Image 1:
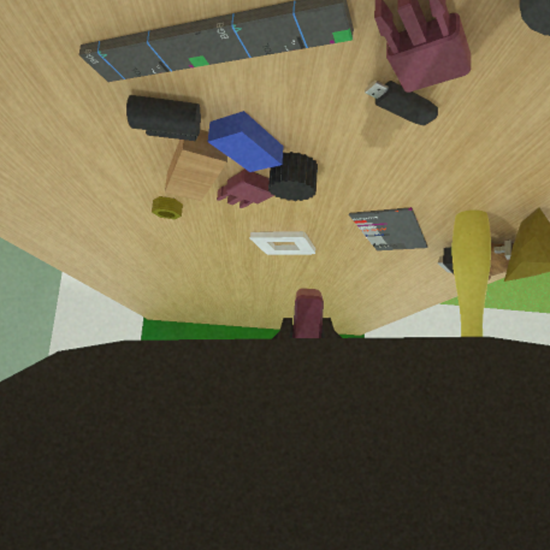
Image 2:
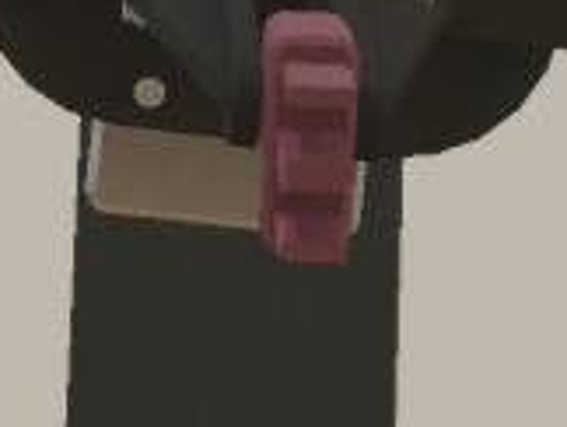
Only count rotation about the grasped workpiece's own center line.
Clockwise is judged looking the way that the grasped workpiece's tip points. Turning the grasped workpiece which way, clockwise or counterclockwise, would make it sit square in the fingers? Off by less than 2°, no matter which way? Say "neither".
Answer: counterclockwise

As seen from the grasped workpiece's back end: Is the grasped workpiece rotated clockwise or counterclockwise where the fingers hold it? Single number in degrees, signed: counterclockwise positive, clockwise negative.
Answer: -4.4

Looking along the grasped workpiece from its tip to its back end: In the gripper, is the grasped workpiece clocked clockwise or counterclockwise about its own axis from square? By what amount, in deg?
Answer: counterclockwise, 4.4°
